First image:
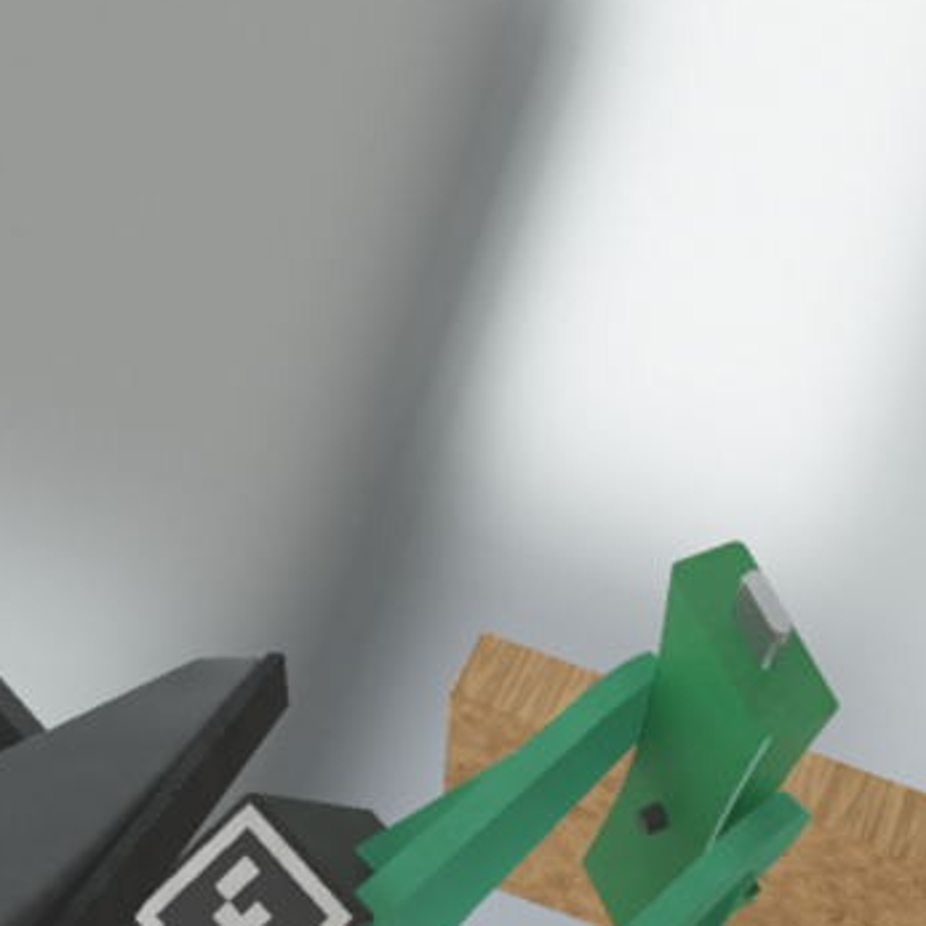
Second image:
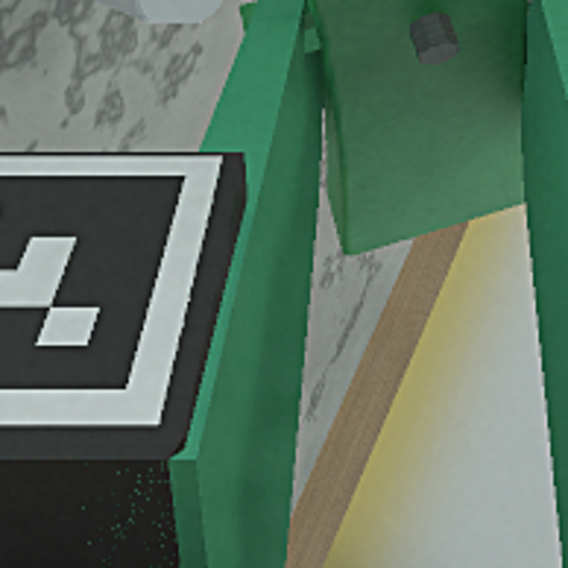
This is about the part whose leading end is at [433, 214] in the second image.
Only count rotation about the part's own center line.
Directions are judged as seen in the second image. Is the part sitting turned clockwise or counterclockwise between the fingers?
Counterclockwise

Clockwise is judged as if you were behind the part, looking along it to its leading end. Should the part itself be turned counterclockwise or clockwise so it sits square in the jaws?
Clockwise

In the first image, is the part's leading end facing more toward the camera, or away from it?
Toward

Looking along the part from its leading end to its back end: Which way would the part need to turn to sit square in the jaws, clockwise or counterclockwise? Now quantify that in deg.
Counterclockwise, 16.4 deg
